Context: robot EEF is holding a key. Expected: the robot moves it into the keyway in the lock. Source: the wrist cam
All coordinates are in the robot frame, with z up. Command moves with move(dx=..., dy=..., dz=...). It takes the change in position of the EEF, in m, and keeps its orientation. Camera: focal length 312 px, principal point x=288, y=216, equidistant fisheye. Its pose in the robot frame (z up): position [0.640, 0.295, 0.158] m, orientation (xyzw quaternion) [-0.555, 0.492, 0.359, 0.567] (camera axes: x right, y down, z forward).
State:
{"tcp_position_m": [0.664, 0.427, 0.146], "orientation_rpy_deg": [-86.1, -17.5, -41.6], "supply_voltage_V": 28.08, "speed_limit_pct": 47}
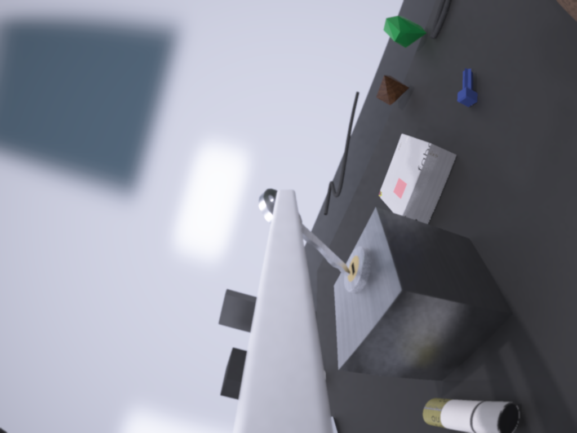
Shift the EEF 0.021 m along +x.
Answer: move(dx=0.021, dy=0.000, dz=0.000)
